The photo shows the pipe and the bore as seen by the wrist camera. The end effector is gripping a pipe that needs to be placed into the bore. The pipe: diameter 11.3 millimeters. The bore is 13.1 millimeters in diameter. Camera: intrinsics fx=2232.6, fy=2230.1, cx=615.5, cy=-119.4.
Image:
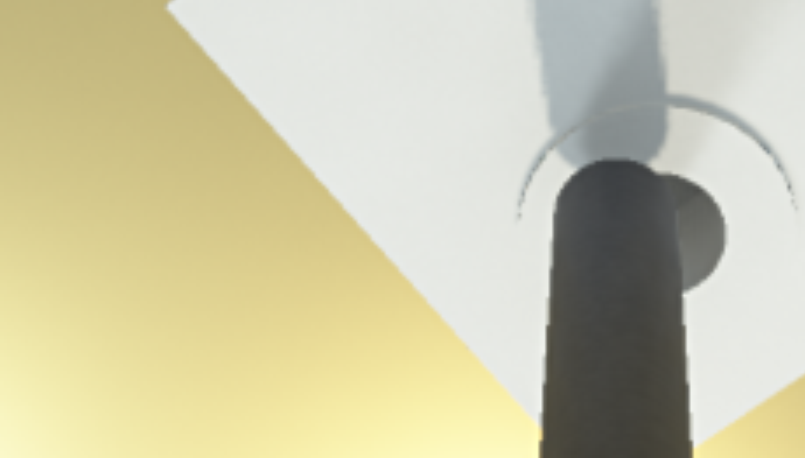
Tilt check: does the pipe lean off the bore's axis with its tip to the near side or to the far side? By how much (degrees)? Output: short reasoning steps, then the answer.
Tip at [616, 215]
30 mm back along its center line: [616, 385]
If it were straight, that would be at [616, 385]
The difference has a component of 0.0 px to the far side
At about 11.41 px/mm, that's 0.0 / 11.41 = 0.0 mm
Its rear end leans asin(0.0 / 30) = 0° that way
Final answer: 0 degrees
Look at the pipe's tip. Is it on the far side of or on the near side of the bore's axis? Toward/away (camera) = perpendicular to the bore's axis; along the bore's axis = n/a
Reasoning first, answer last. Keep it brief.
Tip at [616, 215], bore at [657, 235]
Gap along the axis ≈ 7.5 mm
Pushed straight in, it lands at [616, 180]
Its miss has a component of 56.2 px to the near side
Scale that way ≈ 9.67 px/mm
Offset = 56.2 / 9.67 = 5.8 mm
Final answer: Near side
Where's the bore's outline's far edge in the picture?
[658, 297]
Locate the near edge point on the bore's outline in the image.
[656, 172]
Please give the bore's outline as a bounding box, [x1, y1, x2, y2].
[588, 172, 726, 297]
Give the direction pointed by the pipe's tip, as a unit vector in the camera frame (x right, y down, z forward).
[0.00, -0.30, 0.95]
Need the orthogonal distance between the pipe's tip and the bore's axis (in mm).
6.9 mm
